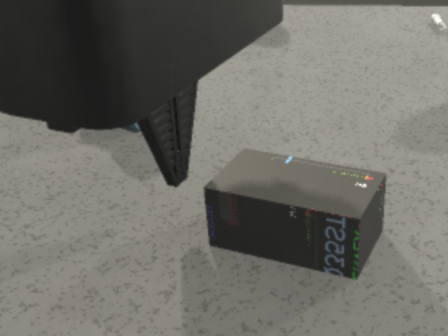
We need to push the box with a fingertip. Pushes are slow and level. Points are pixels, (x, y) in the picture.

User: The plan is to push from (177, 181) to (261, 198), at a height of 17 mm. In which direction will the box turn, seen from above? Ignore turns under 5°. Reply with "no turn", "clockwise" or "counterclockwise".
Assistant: no turn
